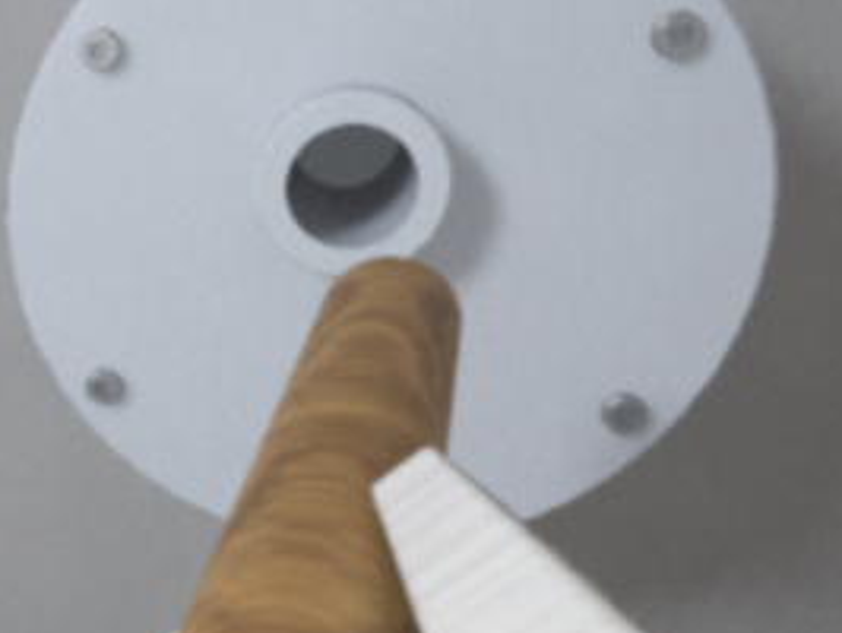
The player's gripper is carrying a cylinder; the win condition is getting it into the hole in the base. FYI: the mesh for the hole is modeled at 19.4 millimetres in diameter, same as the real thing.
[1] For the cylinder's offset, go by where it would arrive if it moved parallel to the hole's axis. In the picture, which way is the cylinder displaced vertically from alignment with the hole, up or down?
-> Down

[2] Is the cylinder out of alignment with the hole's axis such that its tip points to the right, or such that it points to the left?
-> right

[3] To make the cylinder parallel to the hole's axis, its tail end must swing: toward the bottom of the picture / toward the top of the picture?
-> up

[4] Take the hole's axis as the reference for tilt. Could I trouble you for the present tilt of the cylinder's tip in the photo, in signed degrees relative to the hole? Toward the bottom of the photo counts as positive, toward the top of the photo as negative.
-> -2°
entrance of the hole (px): (351, 187)
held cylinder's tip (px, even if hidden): (391, 315)
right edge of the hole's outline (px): (418, 190)
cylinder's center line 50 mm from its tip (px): (341, 497)
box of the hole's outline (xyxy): [285, 123, 418, 248]
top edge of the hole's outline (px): (358, 123)
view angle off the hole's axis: 12°

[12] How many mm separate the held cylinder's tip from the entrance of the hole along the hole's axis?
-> Hard to tell when looking along the axis: probably 34 to 54 mm. A look from the side would help.
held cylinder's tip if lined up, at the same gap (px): (359, 255)
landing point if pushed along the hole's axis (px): (376, 236)
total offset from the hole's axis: 8.6 mm
